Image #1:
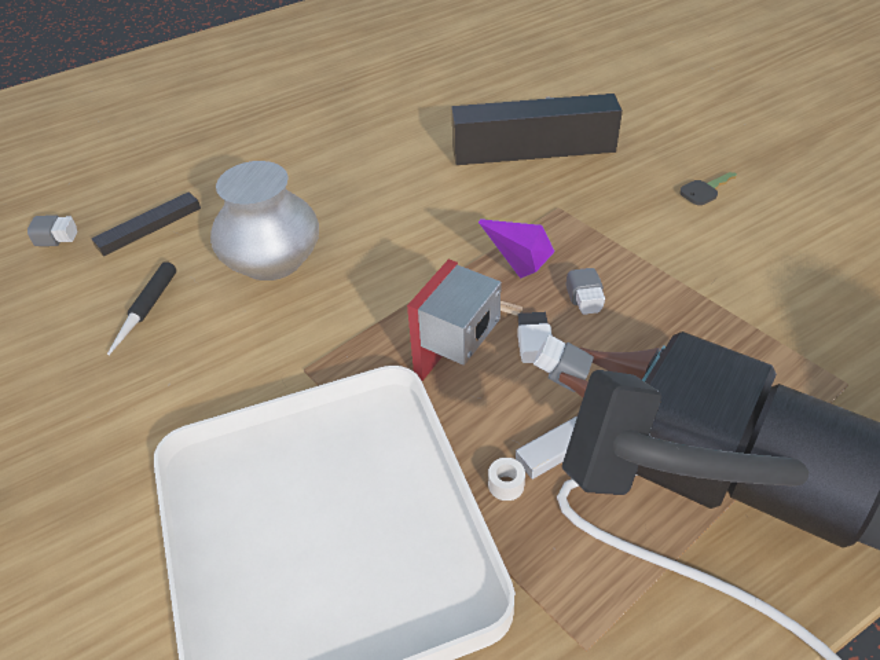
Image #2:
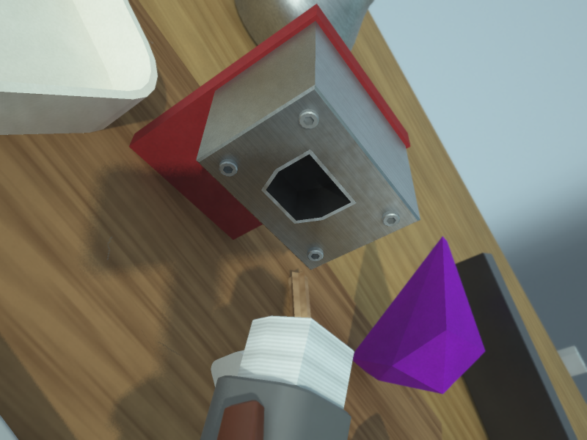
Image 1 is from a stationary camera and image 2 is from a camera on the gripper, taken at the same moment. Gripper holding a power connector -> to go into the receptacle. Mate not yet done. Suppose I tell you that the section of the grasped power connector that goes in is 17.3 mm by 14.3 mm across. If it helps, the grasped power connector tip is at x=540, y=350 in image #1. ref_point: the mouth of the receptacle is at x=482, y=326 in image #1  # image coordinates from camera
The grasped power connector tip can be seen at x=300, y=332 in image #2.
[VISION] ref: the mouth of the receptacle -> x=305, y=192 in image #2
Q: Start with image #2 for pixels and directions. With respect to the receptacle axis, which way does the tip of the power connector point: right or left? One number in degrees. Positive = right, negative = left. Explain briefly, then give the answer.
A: Tip at x=300, y=332
10 mm back along its center line: x=288, y=385
If it were straight, that would be at x=299, y=380
The difference has a component of 11.0 px left
At about 5.63 px/mm, that's 11.0 / 5.63 = 2.0 mm
Its tail end leans asin(2.0 / 10) = 12° that way, so its tip points right
Final answer: 12

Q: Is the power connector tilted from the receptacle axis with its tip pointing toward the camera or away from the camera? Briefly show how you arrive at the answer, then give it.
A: If it were straight, the power connector would be seen about 55° from end-on
It's seen about 75° from end-on
Its tail end leans 75 - 55 = 20° away from the camera, so its tip points toward the camera
Final answer: Toward

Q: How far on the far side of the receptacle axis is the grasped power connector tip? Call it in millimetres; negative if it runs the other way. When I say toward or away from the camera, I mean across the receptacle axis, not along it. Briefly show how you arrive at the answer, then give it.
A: Image #2: tip at x=300, y=332, receptacle at x=305, y=192
Image #1: tip at x=540, y=350, receptacle at x=482, y=326
Let g be the gap along the axis, d the offset away from image #2's camera, and s the offset to the right in image #2
s ≈ -0.2 mm
In image #2 it looks 26.4 mm out along the axis: 0.64 g + 0.76 d = 26.4
In image #1 it looks 38.5 mm out along the axis: 0.94 g + 0.32 d - 0.08 s = 38.5
Solving: g = 40.8 mm, d = 0.4 mm
Final answer: 0.4

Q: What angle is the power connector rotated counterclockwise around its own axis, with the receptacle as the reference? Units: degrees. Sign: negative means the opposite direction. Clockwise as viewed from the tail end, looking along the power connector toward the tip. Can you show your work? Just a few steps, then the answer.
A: Across its tip, its midline runs from x=269, y=330 to x=334, y=334
Matched to the receptacle, that would run from x=273, y=332 to x=331, y=332
So it's rolled about 8° clockwise
Final answer: -8
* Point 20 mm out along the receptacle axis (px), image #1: x=510, y=337
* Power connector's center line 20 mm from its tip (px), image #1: x=569, y=366
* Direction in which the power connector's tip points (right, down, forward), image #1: [-0.88, -0.48, 0.00]
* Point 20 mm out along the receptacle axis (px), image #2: x=304, y=252
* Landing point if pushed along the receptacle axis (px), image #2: x=304, y=192
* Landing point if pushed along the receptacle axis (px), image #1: x=482, y=326

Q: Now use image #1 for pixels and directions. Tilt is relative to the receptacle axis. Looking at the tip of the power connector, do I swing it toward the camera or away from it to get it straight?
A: Away

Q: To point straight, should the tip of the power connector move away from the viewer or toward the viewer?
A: away
